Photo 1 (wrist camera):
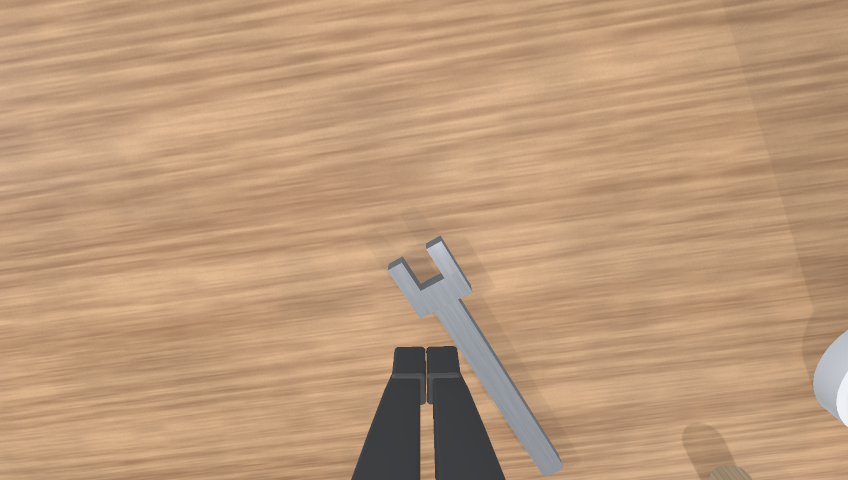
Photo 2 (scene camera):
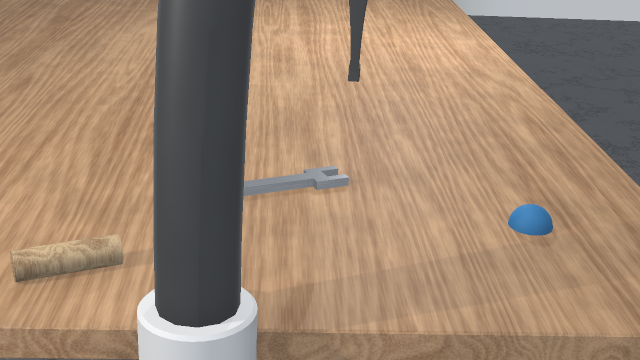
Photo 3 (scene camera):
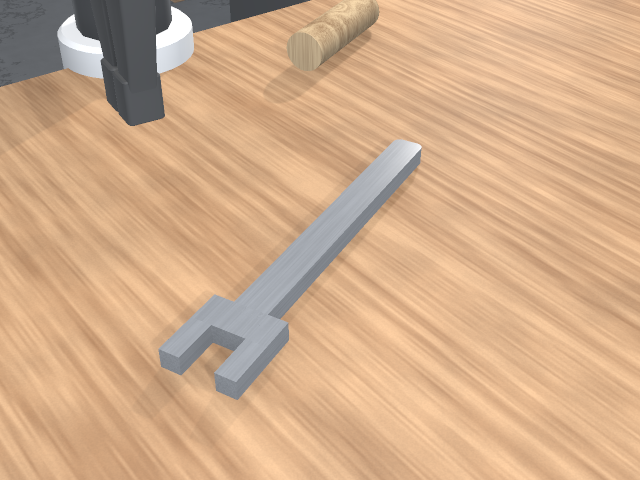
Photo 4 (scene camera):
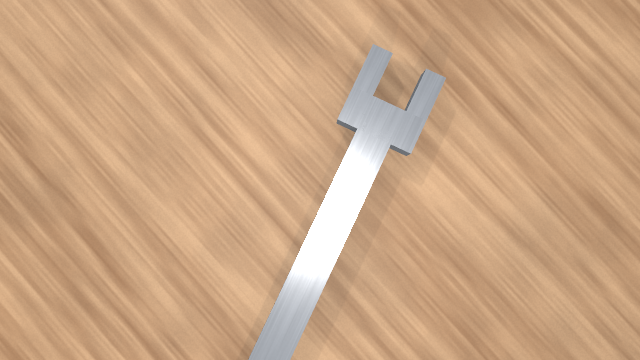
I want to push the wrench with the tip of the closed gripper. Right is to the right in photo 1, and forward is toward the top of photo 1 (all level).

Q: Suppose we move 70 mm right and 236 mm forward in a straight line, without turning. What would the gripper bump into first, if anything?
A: Nothing
